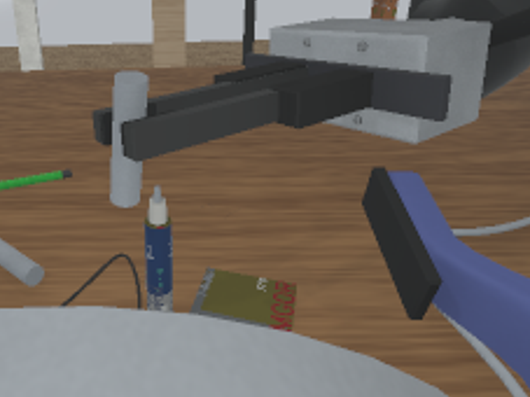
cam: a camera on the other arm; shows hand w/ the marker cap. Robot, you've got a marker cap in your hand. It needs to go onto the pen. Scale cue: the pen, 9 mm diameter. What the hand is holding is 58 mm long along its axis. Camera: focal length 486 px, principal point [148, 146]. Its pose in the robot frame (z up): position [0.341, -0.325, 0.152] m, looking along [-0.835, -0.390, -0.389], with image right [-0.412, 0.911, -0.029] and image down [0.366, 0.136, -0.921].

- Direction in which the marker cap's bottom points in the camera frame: [-0.07, 0.86, 0.51]
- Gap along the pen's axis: 3 mm
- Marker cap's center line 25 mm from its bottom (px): [127, 150]
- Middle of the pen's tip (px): [157, 187]
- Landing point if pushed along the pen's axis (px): [125, 205]

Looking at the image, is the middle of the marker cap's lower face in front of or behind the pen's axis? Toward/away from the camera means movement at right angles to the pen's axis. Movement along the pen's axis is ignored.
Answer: In front

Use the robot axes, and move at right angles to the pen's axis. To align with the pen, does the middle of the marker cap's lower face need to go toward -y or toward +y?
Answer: +y

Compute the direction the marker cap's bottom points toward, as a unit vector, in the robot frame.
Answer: [-0.08, -0.14, -0.99]
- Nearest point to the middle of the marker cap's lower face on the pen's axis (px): [156, 180]
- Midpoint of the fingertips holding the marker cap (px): [111, 135]

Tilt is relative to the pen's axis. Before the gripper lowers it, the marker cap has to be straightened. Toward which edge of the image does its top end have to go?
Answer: Left

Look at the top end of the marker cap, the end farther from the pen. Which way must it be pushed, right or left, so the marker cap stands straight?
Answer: Left
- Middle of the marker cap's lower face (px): [125, 198]

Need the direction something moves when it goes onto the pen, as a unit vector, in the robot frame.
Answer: [0.00, 0.00, -1.00]

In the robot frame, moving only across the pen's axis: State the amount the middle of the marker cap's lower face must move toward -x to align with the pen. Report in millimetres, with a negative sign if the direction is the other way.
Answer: +21

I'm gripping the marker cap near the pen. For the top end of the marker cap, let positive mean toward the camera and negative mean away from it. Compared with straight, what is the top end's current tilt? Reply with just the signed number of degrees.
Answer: 8

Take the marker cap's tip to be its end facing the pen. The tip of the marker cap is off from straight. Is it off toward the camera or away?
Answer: away
